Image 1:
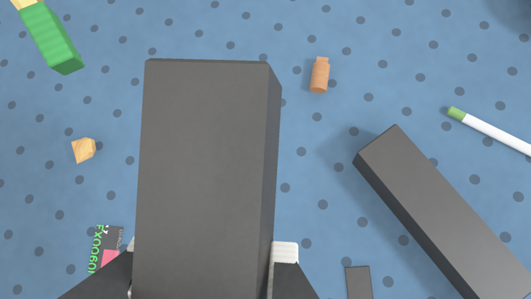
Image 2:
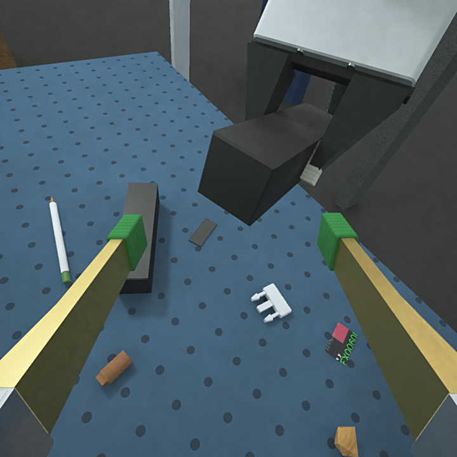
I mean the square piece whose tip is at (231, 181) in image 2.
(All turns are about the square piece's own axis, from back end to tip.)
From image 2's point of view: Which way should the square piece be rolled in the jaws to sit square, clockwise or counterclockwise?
Counterclockwise
